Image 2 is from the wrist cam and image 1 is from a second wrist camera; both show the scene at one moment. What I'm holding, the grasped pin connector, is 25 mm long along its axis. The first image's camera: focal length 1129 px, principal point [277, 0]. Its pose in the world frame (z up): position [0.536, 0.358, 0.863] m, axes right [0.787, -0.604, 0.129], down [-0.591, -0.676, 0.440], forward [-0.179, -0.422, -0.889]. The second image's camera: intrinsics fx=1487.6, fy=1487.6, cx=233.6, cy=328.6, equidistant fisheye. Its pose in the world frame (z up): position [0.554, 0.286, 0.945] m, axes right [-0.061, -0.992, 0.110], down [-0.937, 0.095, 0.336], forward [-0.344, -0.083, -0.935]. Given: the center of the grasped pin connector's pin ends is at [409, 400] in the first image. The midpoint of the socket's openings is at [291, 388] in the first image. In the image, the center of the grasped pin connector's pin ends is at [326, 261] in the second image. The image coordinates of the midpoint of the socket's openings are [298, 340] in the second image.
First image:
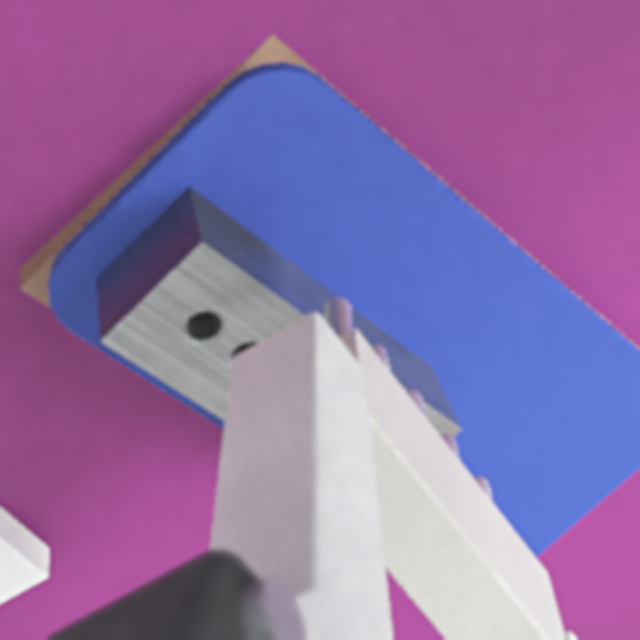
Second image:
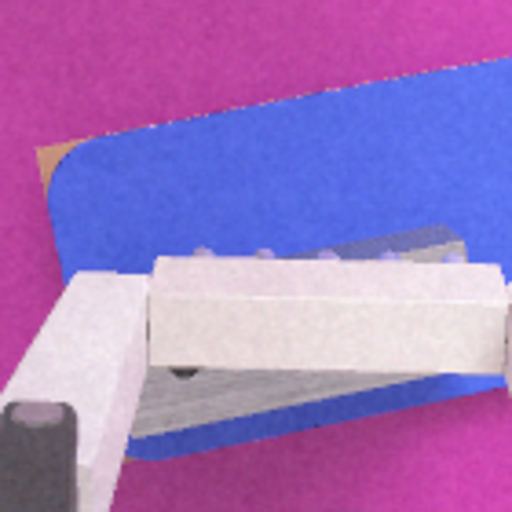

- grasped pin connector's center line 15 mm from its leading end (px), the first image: [424, 492]
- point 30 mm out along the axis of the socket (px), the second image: [332, 405]
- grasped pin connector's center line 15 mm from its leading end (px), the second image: [327, 303]
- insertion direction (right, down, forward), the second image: [-0.09, -0.25, 0.96]
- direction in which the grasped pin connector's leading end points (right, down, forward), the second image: [0.05, -0.38, 0.92]
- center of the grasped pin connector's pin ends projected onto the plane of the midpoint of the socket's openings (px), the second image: [314, 244]
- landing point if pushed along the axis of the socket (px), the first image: [383, 340]

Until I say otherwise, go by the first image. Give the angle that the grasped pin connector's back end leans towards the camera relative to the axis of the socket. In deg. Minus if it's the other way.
5.9

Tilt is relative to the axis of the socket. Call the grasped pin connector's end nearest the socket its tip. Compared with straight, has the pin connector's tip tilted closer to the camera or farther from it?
Farther from the camera.

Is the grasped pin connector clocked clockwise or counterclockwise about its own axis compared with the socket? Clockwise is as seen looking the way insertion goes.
clockwise

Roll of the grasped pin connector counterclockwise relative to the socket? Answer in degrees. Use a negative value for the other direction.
-10.7

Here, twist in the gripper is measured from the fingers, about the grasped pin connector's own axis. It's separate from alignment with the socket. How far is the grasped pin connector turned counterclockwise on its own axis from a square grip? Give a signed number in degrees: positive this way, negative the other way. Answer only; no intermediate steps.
0.0

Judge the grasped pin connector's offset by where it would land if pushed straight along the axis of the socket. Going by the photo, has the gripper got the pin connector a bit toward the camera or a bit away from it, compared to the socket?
A bit toward the camera, 2 mm.

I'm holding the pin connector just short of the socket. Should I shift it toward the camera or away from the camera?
I should shift it away from the camera.

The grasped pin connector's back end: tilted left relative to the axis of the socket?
yes

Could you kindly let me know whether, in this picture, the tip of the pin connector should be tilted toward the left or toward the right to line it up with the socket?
The tip should be tilted toward the left.

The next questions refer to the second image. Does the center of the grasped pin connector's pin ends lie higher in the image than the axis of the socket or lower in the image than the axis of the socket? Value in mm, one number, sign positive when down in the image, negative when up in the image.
-13

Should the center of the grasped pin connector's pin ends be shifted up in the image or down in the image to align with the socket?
down
